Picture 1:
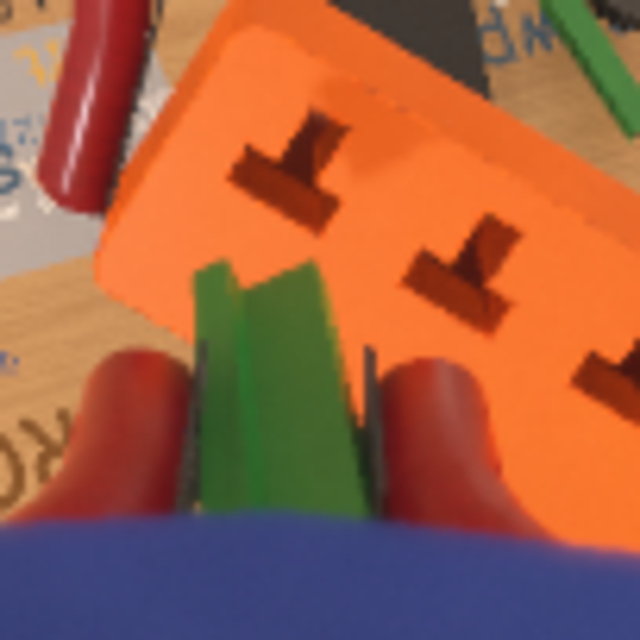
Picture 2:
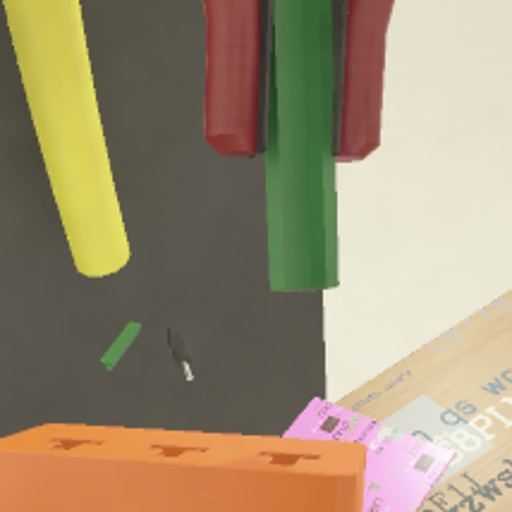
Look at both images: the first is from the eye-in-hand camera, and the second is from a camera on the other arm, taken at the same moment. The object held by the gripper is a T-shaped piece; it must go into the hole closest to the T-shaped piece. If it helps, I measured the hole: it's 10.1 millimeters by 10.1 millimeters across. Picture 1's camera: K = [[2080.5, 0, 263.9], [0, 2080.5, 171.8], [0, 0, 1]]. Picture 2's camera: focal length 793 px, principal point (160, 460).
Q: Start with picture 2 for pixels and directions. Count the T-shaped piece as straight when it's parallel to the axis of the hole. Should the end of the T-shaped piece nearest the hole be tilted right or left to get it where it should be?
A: left
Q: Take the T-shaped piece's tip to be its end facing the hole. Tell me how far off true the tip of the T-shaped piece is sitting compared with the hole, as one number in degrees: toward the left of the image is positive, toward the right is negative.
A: -5°
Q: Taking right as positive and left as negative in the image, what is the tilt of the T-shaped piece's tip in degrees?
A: 5°
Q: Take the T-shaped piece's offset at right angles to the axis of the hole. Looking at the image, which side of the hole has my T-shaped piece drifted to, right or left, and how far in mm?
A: Right, 0.8 mm
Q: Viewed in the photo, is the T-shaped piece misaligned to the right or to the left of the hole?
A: Right
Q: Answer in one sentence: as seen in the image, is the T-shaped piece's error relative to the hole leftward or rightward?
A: Its error is rightward.
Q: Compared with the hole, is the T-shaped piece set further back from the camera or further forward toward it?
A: Further back
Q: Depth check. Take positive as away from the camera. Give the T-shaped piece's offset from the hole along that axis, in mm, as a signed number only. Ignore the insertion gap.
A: +4.5
